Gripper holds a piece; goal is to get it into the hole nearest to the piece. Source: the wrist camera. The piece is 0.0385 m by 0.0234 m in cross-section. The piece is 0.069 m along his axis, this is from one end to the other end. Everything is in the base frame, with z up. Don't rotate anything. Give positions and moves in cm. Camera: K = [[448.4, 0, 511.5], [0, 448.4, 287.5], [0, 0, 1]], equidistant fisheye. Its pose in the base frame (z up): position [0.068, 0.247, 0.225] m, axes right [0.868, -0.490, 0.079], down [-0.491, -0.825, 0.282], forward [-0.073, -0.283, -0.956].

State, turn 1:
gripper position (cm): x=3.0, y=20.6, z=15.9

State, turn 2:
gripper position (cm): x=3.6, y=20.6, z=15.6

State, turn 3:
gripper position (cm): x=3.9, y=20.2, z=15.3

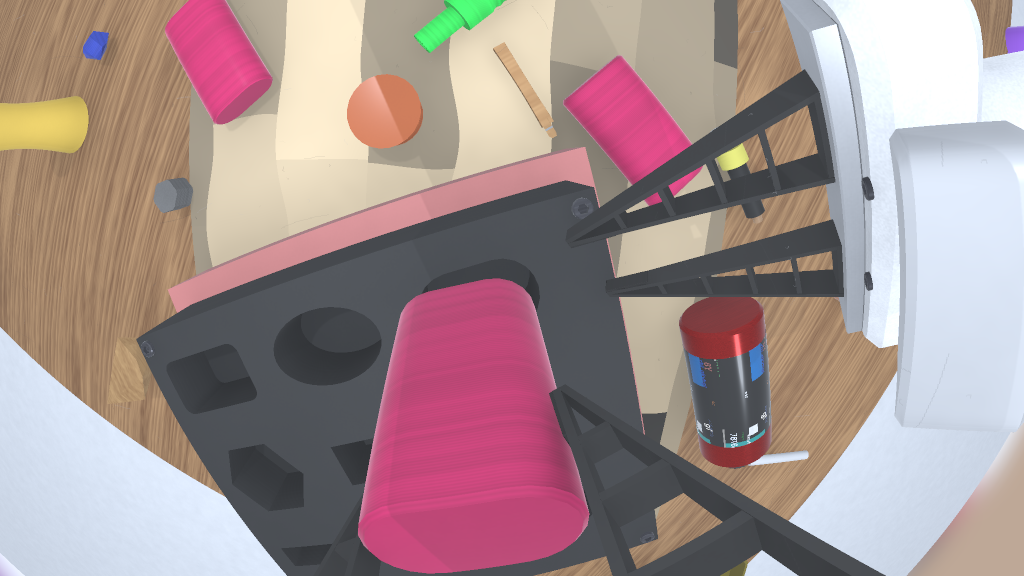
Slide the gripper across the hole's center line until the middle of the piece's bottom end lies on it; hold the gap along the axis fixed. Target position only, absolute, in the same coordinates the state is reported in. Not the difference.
x=4.1, y=19.8, z=15.3
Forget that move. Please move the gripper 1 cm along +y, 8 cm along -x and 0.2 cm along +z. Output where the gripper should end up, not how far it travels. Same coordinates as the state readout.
x=-4.1, y=21.2, z=15.5
